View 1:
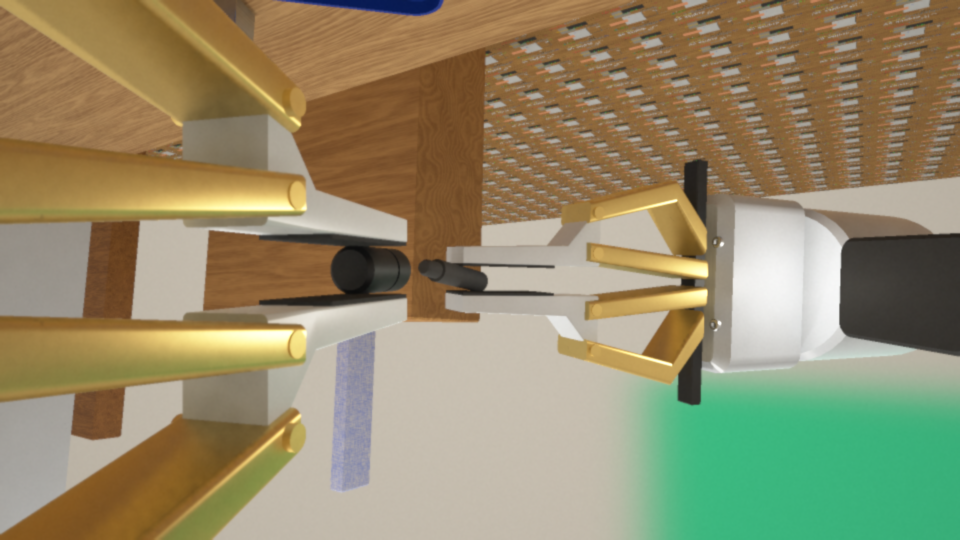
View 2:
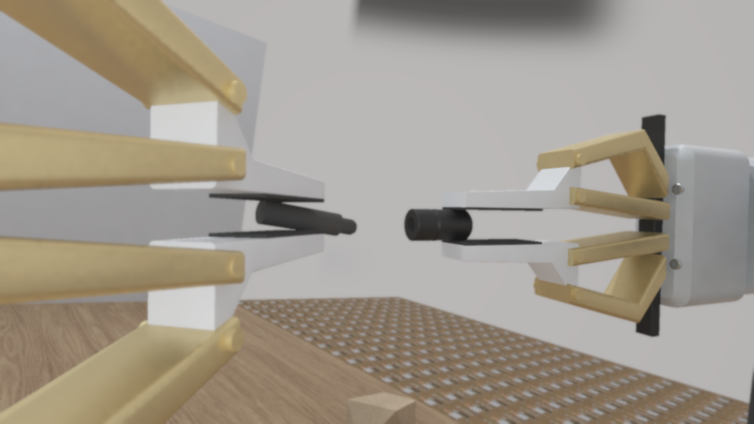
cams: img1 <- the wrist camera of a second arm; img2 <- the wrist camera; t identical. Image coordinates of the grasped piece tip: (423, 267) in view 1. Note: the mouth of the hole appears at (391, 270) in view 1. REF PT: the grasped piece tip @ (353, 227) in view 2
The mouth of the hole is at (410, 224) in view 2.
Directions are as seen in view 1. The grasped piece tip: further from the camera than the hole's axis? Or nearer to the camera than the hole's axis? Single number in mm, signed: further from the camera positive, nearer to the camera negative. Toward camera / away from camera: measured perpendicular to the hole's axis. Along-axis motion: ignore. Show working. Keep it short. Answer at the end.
View 1: tip at (423, 267), hole at (391, 270)
View 2: tip at (353, 227), hole at (410, 224)
Let g be the gap along the axis, d the offset away from view 1's camera, and s the offset downward in view 1
s ≈ -1.0 mm
In view 1 it looks 10.0 mm out along the axis: 0.42 g - 0.91 d - 0.01 s = 10.0
In view 2 it looks 20.0 mm out along the axis: 0.89 g + 0.46 d - 0.02 s = 20.0
Solving: g = 22.7 mm, d = -0.5 mm
Final answer: -0.5
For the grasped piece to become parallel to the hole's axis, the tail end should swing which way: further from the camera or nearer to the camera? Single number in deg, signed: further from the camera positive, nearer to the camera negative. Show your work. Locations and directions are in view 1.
Tip at (423, 267)
30 mm back along its center line: (472, 280)
If it were straight, that would be at (453, 267)
The difference has a component of 20.4 px nearer to the camera
At about 2.6 px/mm, that's 20.4 / 2.6 = 7.8 mm
Its tail end leans asin(7.8 / 30) = 15° that way, so its tip points further from the camera
Final answer: 15
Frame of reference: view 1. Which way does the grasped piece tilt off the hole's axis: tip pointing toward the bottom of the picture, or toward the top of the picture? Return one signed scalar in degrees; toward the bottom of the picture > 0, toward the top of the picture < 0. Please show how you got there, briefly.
Tip at (423, 267)
30 mm back along its center line: (472, 280)
If it were straight, that would be at (453, 267)
The difference has a component of 12.5 px toward the bottom of the picture
At about 2.72 px/mm, that's 12.5 / 2.72 = 4.6 mm
Its tail end leans asin(4.6 / 30) = 9° that way, so its tip points toward the top of the picture
Final answer: -9
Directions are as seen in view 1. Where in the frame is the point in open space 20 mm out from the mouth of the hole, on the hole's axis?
(418, 270)
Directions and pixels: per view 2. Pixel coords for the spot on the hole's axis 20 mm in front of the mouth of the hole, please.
(360, 224)
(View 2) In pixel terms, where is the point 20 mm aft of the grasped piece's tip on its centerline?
(303, 219)
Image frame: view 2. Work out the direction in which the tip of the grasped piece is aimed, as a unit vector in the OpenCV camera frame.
[0.77, 0.16, 0.62]
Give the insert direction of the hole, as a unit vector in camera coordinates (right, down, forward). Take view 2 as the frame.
[0.92, 0.01, 0.39]
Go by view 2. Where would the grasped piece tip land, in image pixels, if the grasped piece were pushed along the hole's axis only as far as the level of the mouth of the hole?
(411, 227)
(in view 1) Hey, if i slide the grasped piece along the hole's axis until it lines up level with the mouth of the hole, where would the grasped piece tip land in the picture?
(393, 266)
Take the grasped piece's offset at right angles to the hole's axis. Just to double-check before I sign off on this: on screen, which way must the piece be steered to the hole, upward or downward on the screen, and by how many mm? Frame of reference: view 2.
Upward, 1.0 mm
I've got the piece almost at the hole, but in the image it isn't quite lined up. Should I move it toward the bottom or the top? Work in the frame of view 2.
top
